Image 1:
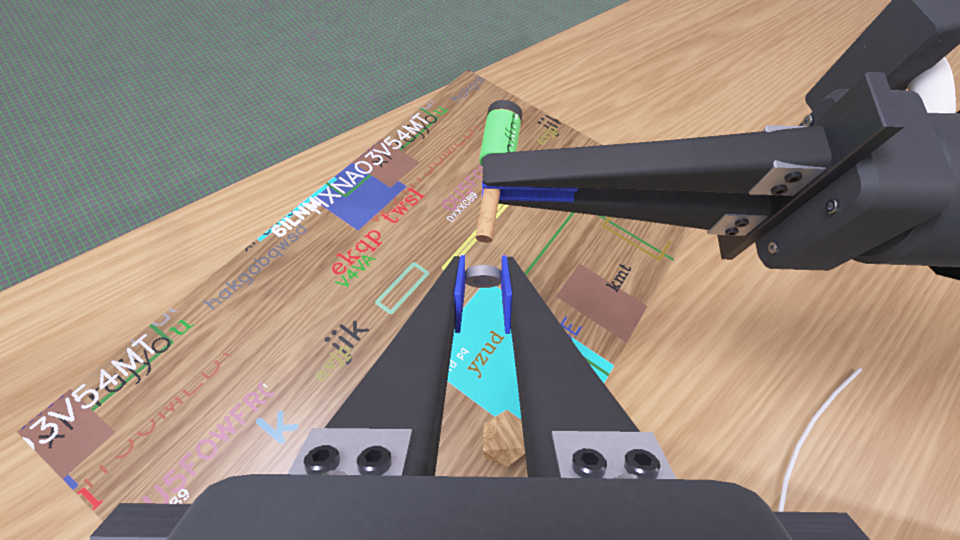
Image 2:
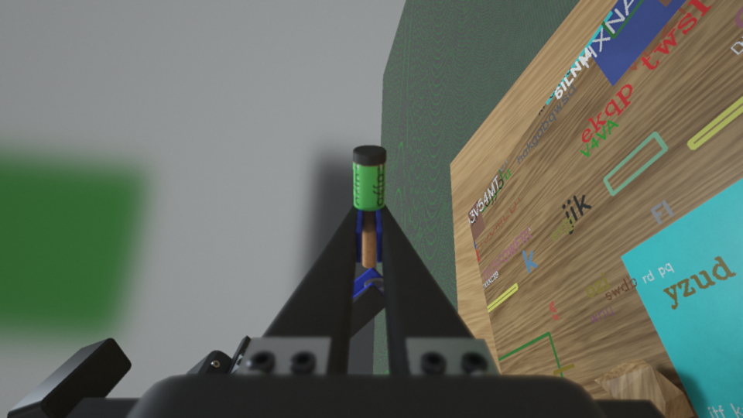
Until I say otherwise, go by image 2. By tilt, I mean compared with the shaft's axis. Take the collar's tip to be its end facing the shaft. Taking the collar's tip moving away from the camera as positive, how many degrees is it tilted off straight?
8°
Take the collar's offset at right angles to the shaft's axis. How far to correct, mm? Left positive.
4.6 mm
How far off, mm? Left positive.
-4.6 mm
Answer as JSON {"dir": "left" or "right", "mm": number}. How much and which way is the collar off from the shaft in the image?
{"dir": "right", "mm": 4.6}
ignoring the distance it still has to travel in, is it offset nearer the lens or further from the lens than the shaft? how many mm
nearer the lens, 1.5 mm
